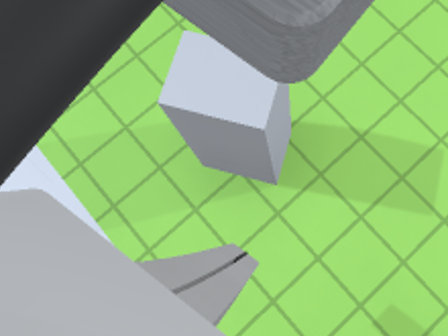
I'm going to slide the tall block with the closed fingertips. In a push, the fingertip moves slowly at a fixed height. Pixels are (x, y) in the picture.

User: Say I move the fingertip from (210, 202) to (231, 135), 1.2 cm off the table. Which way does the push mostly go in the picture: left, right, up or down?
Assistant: up

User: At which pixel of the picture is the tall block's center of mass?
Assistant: (237, 119)

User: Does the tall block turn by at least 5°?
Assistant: Yes
